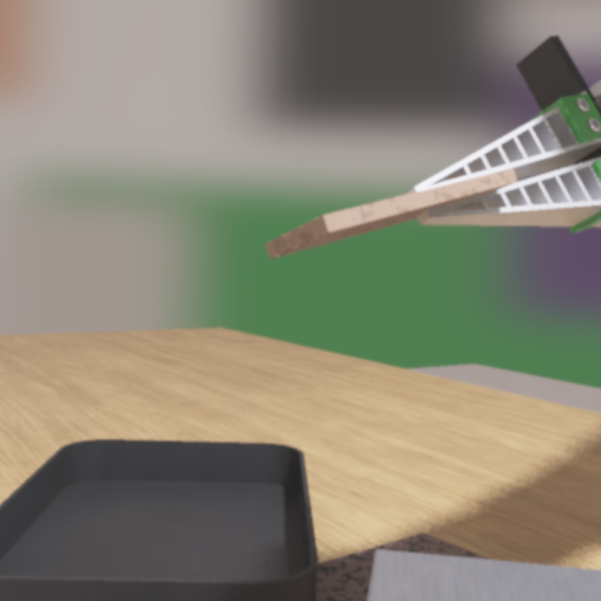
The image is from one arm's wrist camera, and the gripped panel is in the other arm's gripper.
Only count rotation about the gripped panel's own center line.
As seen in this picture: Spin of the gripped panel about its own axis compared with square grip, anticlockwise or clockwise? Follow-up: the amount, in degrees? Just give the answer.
9.5° clockwise

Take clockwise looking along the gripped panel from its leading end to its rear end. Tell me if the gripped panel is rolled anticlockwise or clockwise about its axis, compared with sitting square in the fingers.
clockwise

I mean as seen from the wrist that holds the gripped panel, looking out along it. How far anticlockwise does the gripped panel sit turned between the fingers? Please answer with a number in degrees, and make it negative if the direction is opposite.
9.5

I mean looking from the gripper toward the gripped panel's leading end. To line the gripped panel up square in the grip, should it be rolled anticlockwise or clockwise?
clockwise
